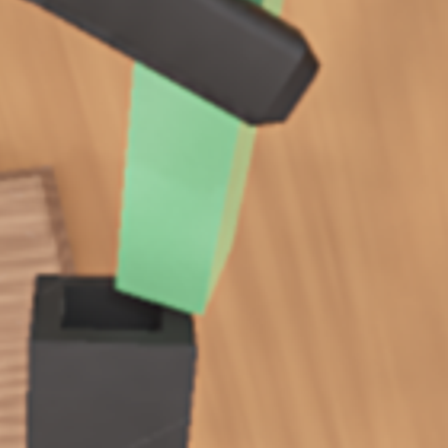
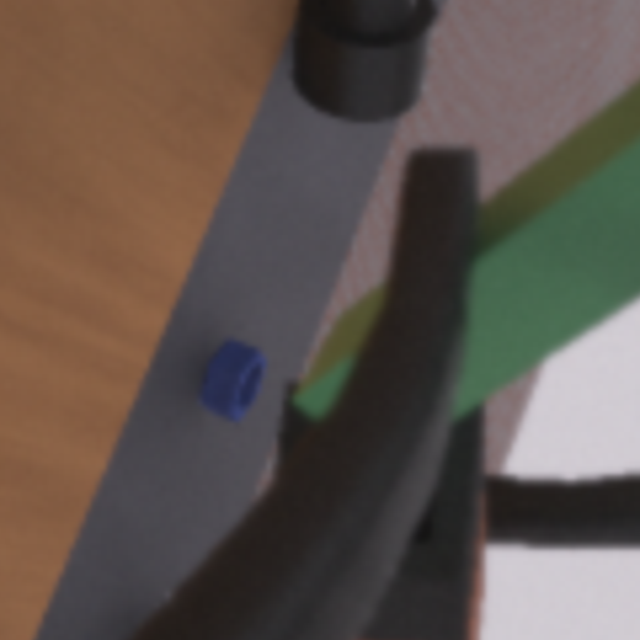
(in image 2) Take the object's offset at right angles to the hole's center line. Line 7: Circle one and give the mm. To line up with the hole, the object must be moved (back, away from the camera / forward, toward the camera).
Forward, toward the camera, 5.7 mm
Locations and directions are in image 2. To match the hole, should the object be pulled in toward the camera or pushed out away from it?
Pulled in
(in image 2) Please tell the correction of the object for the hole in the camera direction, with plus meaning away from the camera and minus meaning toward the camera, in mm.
-5.7 mm
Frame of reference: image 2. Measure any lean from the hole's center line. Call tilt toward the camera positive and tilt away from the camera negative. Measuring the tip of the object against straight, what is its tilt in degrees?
-7.3°
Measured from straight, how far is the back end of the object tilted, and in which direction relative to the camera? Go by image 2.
7.3°, toward the camera
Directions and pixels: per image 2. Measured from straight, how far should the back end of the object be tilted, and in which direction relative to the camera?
7.3°, away from the camera
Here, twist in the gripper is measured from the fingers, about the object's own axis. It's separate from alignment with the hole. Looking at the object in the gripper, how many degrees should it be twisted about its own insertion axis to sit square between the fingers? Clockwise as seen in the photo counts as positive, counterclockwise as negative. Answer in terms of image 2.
-21.8°
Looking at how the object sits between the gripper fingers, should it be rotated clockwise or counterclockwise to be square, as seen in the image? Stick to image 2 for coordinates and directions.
Counterclockwise
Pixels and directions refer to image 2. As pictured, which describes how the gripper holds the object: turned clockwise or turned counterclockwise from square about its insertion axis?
It's held turned clockwise from square.
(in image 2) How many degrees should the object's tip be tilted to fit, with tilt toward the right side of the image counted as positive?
29.6°
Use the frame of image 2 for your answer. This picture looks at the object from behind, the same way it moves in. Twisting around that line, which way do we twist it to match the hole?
Counterclockwise.
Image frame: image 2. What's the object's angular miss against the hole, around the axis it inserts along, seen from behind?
19.1 degrees clockwise
